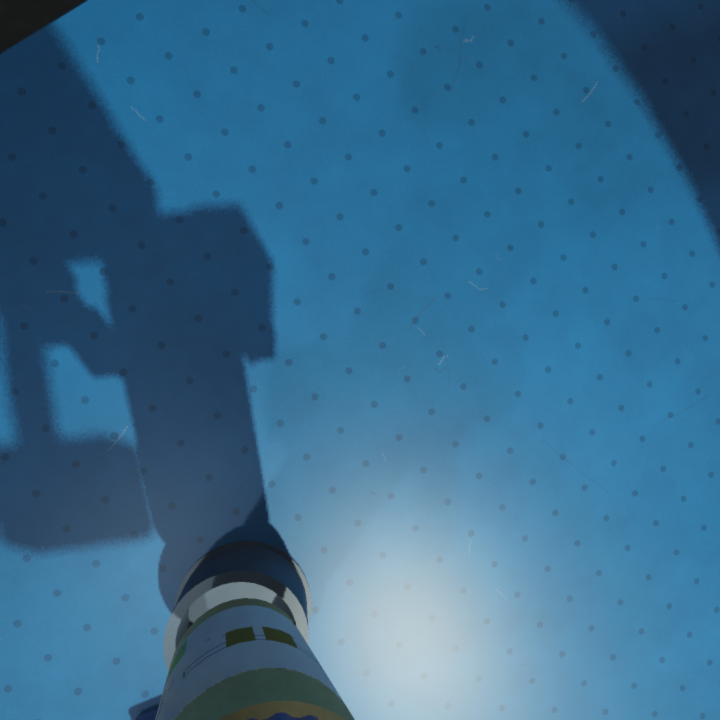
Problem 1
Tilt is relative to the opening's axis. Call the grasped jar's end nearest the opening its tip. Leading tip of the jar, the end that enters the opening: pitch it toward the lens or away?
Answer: Toward the lens

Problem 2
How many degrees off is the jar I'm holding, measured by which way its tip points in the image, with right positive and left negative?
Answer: -5°

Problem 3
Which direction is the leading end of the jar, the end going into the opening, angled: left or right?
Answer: left

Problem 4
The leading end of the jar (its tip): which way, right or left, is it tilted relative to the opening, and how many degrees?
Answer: Left, 5°

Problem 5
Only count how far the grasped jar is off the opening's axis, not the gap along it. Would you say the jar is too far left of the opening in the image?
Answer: No

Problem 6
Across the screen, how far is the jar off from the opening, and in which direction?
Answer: 3 mm to the right

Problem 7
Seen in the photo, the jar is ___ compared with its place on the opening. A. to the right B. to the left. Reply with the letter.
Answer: A

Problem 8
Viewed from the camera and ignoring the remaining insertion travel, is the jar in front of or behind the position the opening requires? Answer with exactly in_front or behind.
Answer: in_front

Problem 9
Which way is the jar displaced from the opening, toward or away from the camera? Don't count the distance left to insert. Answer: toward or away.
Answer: toward

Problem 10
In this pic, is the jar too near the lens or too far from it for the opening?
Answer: Too near
